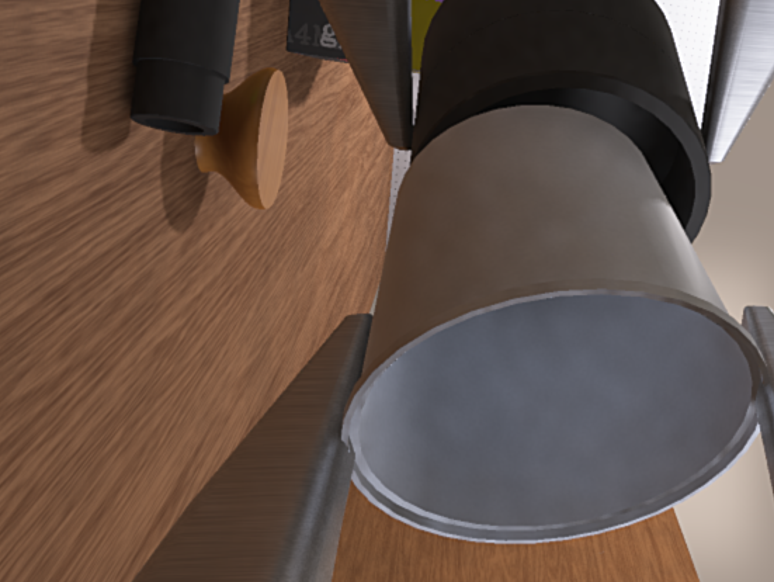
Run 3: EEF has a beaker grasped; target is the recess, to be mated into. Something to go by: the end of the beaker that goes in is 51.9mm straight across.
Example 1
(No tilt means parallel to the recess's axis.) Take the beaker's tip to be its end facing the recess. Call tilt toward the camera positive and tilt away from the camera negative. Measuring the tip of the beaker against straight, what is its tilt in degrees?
+2°
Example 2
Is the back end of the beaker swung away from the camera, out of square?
Yes
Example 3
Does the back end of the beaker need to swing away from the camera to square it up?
No
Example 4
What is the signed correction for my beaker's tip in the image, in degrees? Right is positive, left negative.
4°
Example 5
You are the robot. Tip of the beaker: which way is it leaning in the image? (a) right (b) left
b
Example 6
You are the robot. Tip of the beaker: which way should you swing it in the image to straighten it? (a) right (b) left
a
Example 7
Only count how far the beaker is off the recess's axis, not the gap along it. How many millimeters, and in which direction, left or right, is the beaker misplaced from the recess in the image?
6.9 mm, left
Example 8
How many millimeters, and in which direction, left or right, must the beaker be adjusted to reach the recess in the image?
6.9 mm, right
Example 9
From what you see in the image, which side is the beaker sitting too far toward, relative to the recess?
The left
